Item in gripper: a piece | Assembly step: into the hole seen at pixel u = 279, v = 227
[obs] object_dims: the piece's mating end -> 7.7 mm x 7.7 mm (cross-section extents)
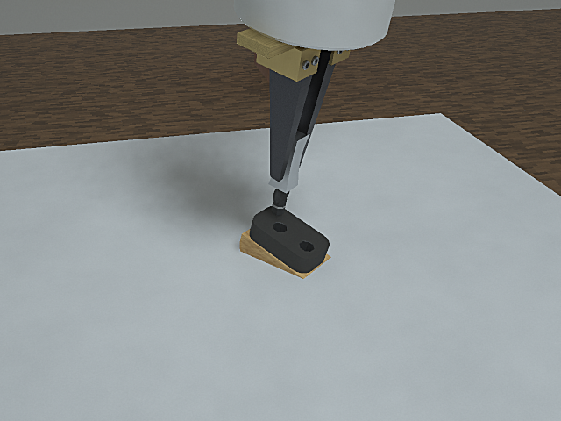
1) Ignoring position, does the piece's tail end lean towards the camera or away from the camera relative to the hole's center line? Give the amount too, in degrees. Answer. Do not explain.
3 deg away

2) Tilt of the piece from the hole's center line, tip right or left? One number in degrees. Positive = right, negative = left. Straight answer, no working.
4

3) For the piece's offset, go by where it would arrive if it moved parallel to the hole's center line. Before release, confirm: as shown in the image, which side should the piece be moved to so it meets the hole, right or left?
Right

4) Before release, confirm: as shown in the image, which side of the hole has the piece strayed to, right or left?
Left

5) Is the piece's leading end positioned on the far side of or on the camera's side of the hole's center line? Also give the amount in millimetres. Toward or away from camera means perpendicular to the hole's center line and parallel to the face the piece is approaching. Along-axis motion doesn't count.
10.6 mm to the far side

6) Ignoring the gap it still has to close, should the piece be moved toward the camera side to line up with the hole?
Yes

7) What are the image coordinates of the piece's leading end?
(277, 212)

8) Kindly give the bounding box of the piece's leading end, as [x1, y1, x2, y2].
[271, 208, 283, 215]

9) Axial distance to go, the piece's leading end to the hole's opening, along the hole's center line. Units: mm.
2.7 mm

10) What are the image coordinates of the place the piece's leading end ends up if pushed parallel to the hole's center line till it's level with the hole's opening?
(276, 215)

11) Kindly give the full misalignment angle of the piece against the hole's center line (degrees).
5
